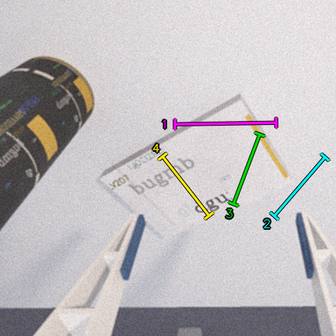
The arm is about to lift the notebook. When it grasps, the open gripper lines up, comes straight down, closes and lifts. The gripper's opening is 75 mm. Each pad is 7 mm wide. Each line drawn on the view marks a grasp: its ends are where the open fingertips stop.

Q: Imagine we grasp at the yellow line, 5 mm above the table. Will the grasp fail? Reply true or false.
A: true
